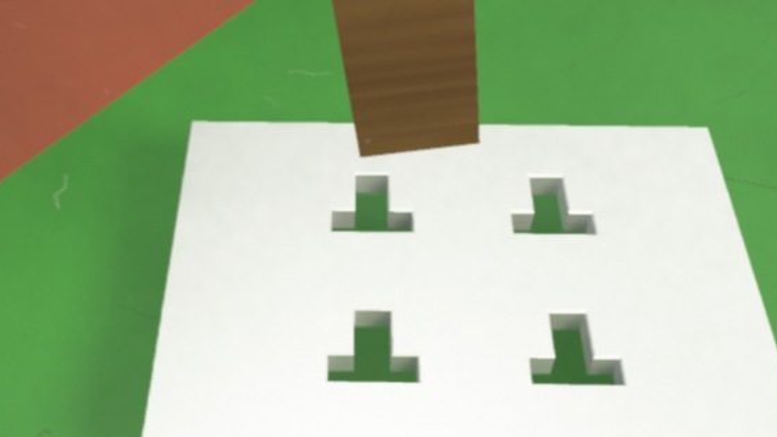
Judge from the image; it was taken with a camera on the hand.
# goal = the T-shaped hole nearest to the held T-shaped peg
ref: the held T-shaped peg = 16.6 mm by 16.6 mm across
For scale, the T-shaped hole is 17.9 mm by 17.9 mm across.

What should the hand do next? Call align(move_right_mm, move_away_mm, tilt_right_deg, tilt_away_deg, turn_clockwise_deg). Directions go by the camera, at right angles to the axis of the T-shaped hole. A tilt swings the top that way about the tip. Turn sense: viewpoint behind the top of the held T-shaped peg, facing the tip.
align(-4.7, 3.2, 9, 2, 1)
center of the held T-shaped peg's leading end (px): [416, 113]
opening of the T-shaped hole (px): [372, 344]
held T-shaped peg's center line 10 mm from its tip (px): [410, 55]
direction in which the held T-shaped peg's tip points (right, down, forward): [0.15, 0.55, 0.82]

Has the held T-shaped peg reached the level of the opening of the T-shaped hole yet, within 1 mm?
no
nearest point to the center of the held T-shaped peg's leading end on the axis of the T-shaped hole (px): [385, 97]
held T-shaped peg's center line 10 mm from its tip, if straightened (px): [421, 54]
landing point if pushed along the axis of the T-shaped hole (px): [395, 358]
